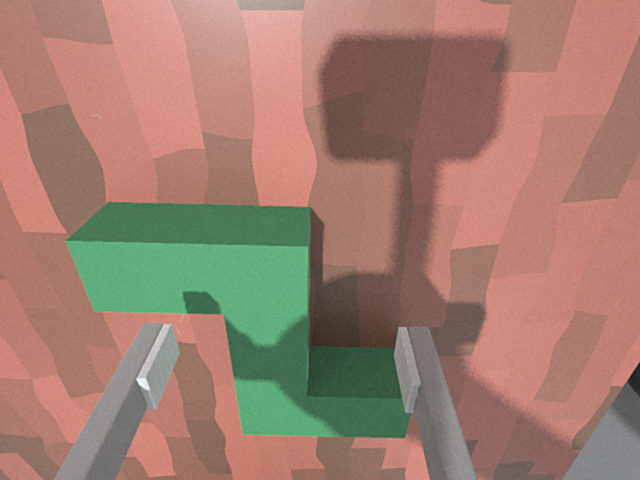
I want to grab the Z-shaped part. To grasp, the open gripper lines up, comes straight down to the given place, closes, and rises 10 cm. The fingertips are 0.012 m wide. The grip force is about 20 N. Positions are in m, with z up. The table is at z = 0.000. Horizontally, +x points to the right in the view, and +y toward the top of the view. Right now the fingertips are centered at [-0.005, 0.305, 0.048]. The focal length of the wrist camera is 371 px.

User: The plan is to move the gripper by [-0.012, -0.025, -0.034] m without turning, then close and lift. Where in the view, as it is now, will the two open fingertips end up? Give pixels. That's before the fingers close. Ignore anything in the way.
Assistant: [187, 316] and [344, 319]

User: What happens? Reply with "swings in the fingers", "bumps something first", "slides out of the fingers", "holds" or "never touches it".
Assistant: holds

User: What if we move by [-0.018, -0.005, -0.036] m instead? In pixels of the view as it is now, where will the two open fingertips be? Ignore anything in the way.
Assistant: [162, 274] and [330, 276]

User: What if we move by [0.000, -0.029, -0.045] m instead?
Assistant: [225, 306] and [371, 308]
